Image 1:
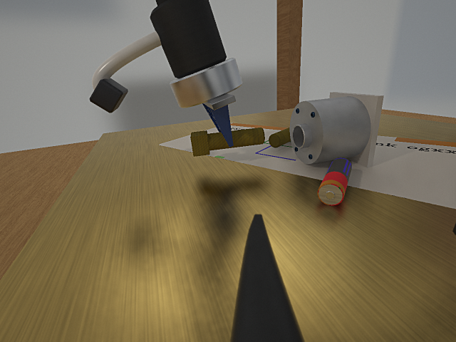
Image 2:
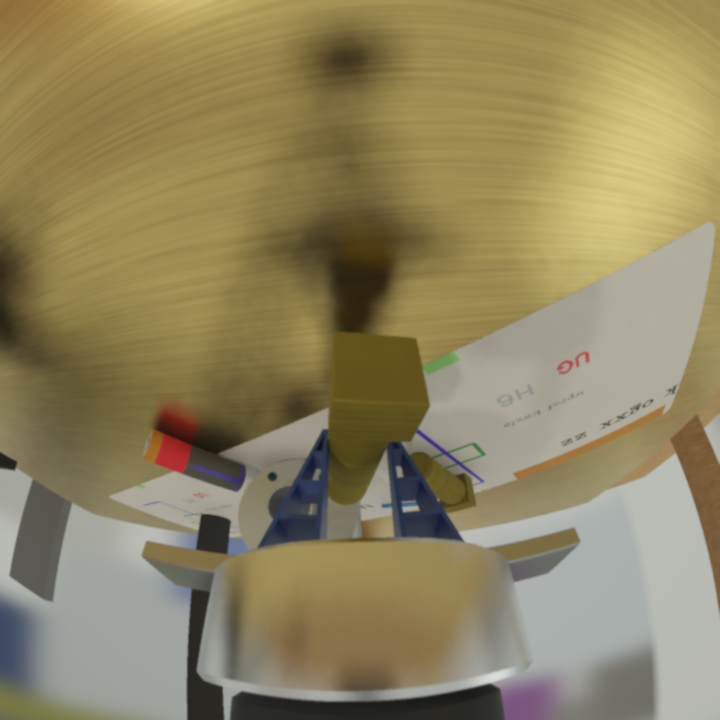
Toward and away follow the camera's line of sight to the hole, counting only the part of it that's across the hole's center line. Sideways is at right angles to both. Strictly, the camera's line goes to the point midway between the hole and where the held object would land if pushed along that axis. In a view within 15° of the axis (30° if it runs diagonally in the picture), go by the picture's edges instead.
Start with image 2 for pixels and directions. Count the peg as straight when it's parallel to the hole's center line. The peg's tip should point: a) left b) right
b
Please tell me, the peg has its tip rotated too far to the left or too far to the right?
Too far to the left.
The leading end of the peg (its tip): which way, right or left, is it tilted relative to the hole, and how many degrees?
Left, 8°
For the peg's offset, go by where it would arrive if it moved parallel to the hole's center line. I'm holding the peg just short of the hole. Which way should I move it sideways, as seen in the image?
Left.
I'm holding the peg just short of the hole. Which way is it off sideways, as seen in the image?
Right.
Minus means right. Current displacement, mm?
-32.3 mm
